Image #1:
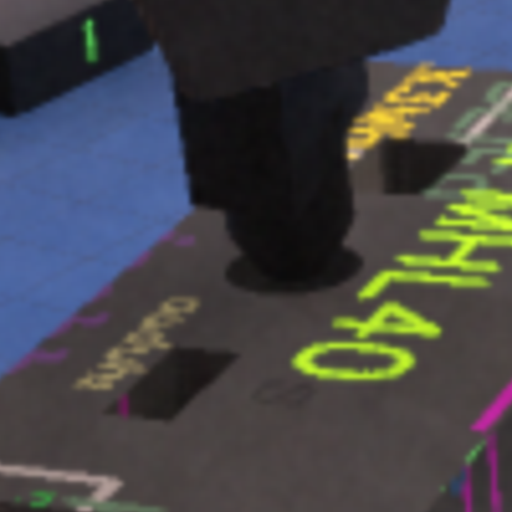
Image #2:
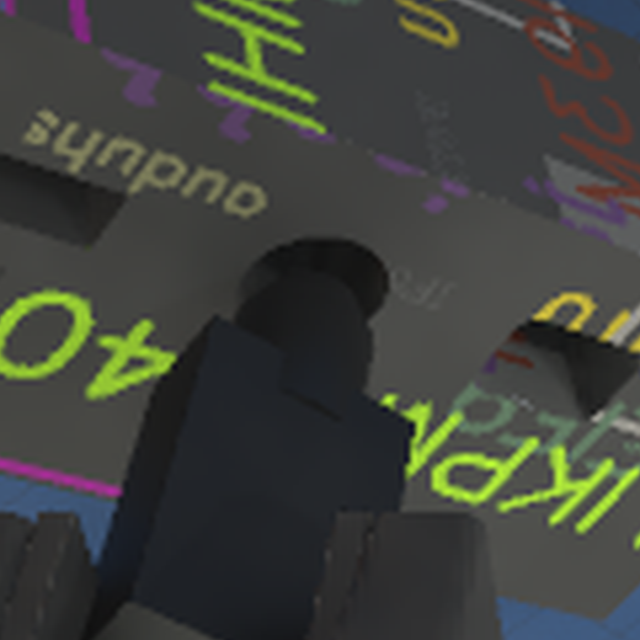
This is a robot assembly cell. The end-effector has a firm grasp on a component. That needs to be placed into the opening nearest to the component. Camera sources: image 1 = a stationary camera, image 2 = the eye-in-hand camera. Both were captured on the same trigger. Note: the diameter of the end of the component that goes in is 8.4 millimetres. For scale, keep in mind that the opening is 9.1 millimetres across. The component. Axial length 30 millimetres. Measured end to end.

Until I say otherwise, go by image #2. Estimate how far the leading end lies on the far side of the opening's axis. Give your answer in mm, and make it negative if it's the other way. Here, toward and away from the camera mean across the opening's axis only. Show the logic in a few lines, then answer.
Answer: Image #2: leading end at (312, 303), opening at (314, 290)
Image #1: leading end at (294, 256), opening at (294, 267)
Let g be the gap along the axis, d the offset away from image #2's camera, and s the offset to the right in image #2
s ≈ -0.3 mm
In image #2 it looks 0.7 mm out along the axis: 0.72 g + 0.69 d = 0.7
In image #1 it looks 0.1 mm across the axis (right is positive): 0.97 d - 0.23 s = 0.1
Solving: g = 0.9 mm, d = 0.0 mm
=> 0.0
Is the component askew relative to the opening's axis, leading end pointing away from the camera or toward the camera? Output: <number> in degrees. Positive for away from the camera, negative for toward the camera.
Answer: 6
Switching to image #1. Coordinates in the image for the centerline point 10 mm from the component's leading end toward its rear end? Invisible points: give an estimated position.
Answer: (279, 134)
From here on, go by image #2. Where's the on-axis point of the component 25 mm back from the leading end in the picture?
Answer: (231, 620)
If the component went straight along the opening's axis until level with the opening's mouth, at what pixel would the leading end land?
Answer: (310, 292)
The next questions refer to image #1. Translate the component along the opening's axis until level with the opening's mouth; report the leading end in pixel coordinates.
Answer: (296, 269)
